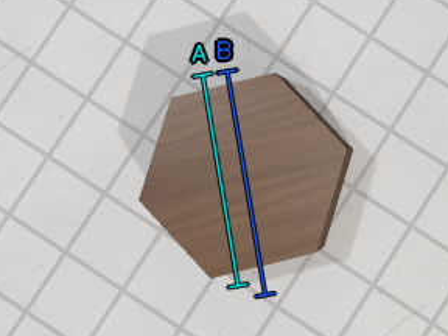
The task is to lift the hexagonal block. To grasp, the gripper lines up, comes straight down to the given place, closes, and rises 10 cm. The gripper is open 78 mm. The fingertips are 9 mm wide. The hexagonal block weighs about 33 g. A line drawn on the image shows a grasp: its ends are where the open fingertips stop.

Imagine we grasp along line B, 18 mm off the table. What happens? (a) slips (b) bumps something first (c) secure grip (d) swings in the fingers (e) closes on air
e
